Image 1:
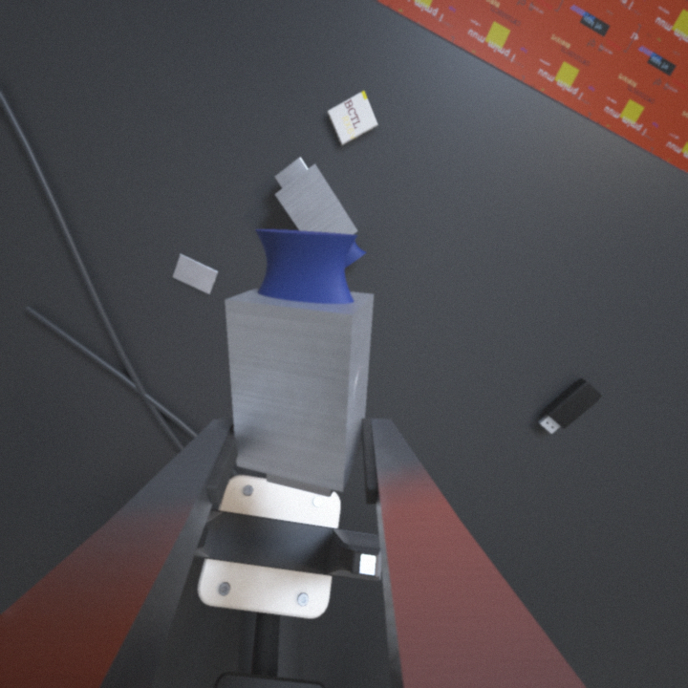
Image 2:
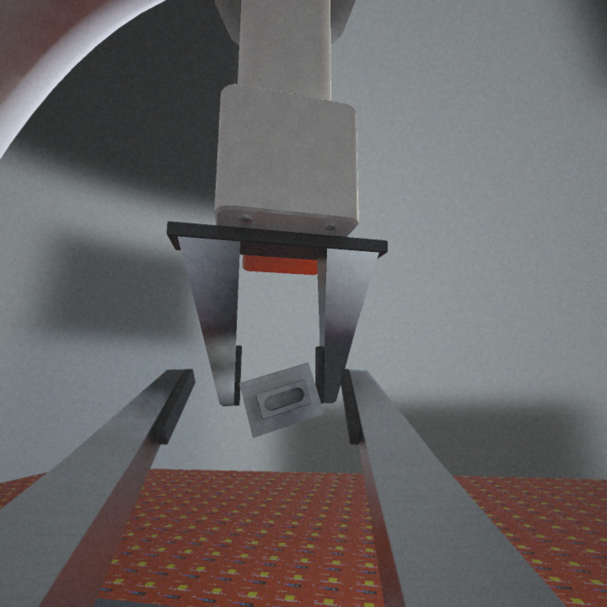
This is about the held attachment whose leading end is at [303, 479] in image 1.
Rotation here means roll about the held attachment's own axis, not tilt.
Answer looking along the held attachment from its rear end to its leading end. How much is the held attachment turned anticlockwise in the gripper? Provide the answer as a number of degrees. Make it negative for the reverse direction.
-16.1
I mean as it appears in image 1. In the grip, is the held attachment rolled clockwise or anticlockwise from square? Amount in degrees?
16.1° clockwise
